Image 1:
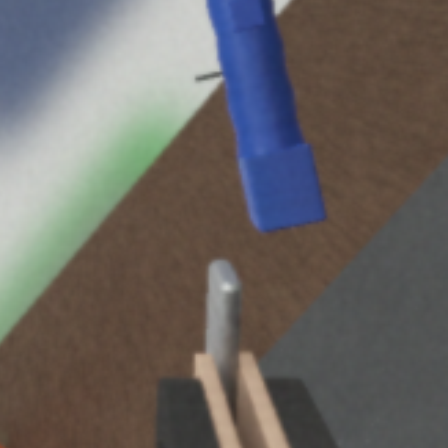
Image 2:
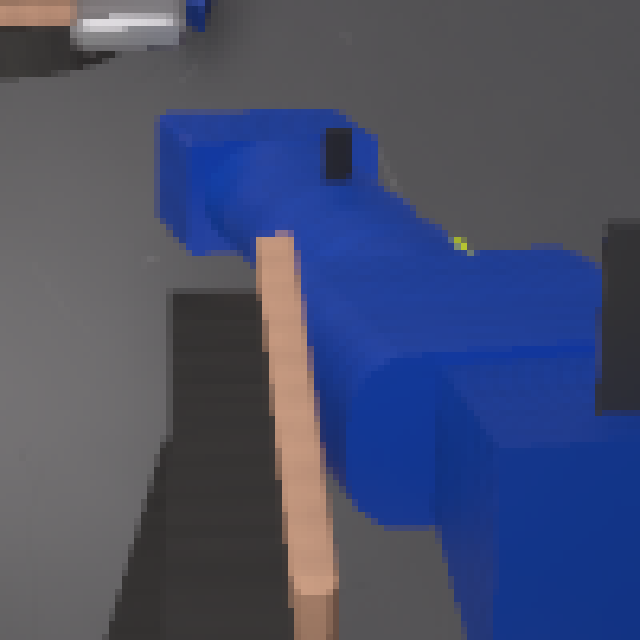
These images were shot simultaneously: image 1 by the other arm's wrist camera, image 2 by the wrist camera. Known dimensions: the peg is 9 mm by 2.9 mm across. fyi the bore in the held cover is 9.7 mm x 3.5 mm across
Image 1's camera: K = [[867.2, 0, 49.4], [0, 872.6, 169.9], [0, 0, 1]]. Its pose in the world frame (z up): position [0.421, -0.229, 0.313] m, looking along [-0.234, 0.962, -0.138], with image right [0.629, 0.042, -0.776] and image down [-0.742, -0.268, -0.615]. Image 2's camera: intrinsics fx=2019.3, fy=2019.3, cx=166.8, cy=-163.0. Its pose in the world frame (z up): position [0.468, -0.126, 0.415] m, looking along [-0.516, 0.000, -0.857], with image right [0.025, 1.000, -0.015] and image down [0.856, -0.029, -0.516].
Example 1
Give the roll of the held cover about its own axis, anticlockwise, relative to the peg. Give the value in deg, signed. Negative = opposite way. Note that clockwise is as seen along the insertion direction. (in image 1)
-6

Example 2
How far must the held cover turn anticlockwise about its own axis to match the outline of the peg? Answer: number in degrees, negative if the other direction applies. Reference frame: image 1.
+6

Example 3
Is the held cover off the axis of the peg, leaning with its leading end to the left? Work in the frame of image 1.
No

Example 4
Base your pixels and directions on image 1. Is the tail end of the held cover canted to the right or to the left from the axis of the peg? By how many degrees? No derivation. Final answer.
15° left

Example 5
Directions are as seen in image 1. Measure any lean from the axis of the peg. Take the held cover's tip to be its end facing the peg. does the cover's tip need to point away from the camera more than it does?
yes

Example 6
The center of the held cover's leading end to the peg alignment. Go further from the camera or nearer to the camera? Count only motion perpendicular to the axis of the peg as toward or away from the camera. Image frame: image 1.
Nearer

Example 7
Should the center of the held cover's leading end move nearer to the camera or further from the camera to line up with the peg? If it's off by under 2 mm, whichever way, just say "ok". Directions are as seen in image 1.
Nearer
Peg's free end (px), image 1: (225, 271)
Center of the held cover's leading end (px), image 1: (287, 221)
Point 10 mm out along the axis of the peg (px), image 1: (228, 193)
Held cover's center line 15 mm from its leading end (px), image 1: (262, 108)
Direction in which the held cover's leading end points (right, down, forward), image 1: [0.22, 0.98, 0.01]
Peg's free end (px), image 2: (129, 37)
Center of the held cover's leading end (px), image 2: (246, 161)
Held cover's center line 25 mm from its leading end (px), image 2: (355, 260)
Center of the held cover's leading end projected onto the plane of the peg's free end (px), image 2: (244, 140)
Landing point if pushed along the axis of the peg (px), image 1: (285, 246)

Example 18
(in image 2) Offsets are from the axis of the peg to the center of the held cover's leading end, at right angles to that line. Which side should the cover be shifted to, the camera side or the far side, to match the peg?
The camera side, 9.3 mm.
